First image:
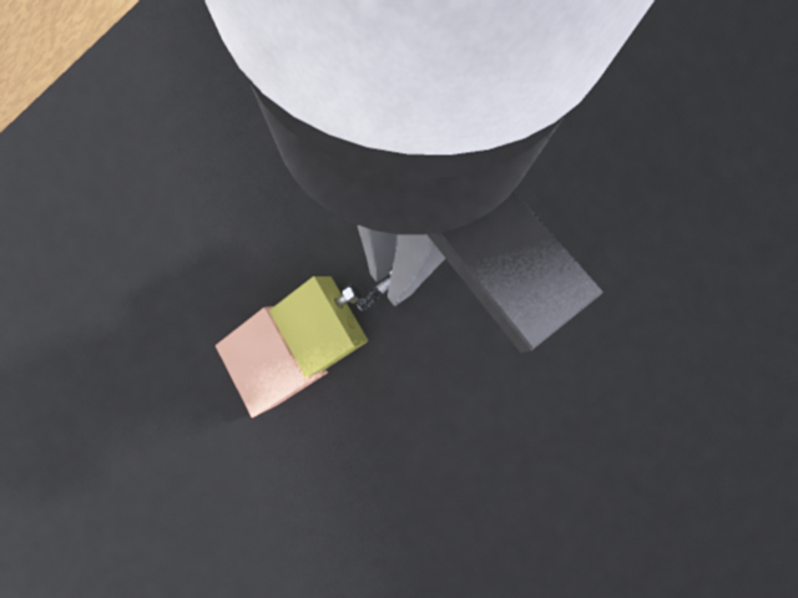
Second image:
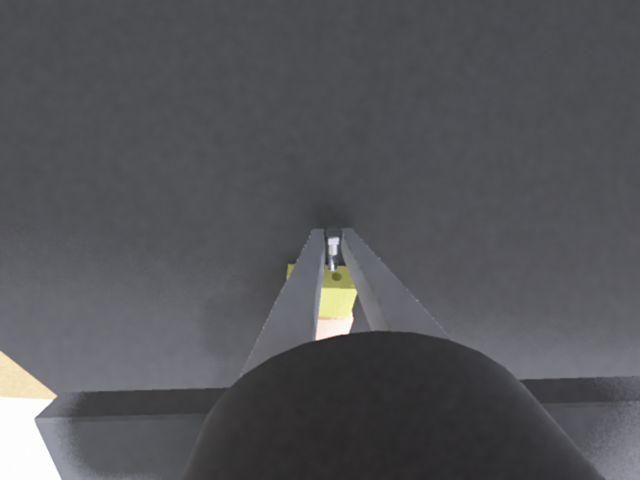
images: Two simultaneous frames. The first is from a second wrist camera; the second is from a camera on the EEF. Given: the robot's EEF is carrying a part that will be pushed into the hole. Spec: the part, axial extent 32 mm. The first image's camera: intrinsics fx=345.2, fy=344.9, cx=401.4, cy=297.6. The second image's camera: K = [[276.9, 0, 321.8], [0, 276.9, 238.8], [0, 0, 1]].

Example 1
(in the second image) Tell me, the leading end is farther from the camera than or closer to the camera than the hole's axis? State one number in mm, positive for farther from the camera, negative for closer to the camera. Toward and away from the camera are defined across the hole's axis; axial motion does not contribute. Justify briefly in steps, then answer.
The second image: leading end at (332, 268), hole at (336, 276)
The first image: leading end at (360, 306), hole at (350, 323)
Let g be the gap along the axis, d the offset away from the second image's camera, and s the offset to the right in the second image
s ≈ -3.6 mm
In the second image it looks 4.6 mm out along the axis: 0.6 g + 0.8 d + 0.01 s = 4.6
In the first image it looks 10.0 mm out along the axis: 0.89 g + 0.43 d - 0.17 s = 10.0
Solving: g = 12.2 mm, d = -3.3 mm
Answer: -3.3

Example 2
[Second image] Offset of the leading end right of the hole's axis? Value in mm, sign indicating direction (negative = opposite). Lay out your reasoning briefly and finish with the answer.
Leading end at (332, 268), hole at (336, 276)
Gap along the axis ≈ 12.1 mm
Pushed straight in, it lands at (330, 279)
Its miss has a component of 5.4 px left
Scale that way ≈ 1.51 px/mm
Offset = 5.4 / 1.51 = 3.6 mm
Answer: -3.6

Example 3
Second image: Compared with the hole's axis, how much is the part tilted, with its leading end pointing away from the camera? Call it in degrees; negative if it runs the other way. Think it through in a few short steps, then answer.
If it were straight, the part would be seen about 38° from end-on
It's seen about 38° from end-on
Its back end leans 38 - 38 = 0°
Answer: 0

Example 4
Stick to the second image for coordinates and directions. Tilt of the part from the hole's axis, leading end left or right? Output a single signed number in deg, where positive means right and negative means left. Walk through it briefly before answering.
Leading end at (332, 268)
30 mm back along its center line: (333, 234)
If it were straight, that would be at (338, 234)
The difference has a component of 5.4 px left
At about 1.82 px/mm, that's 5.4 / 1.82 = 3.0 mm
Its back end leans asin(3.0 / 30) = 6° that way, so its leading end points right
Answer: 6
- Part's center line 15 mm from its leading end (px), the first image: (379, 290)
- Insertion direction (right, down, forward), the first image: [-0.79, 0.53, 0.31]
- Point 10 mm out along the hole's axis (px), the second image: (338, 267)
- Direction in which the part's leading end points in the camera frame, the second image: [0.01, 0.69, 0.73]
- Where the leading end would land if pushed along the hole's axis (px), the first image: (344, 317)

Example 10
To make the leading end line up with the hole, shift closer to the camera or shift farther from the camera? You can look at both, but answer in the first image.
Farther
